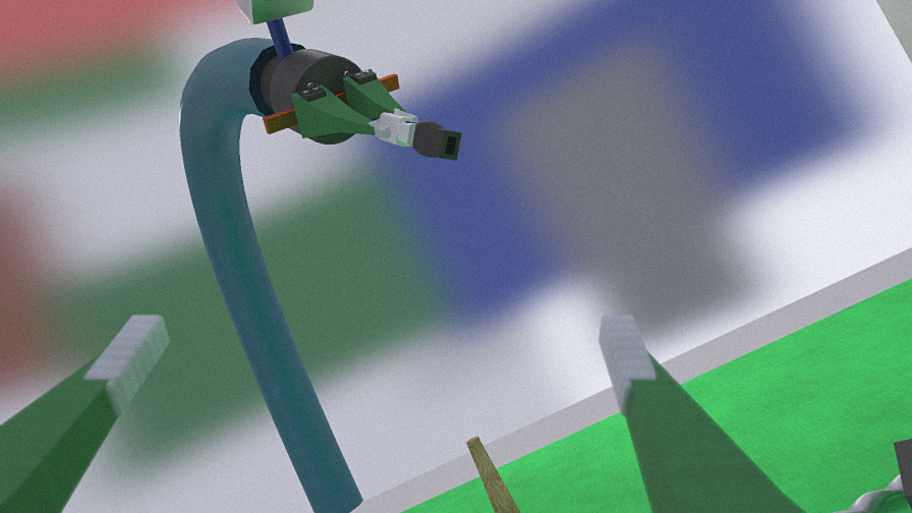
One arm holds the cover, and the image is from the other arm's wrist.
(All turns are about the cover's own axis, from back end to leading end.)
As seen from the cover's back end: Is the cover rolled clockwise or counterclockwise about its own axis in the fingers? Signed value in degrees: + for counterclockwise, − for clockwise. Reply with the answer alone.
26

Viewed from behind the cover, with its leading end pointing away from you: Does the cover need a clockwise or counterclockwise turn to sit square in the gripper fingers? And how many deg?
26° clockwise

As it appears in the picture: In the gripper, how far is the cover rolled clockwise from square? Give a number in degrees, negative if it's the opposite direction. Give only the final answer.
26
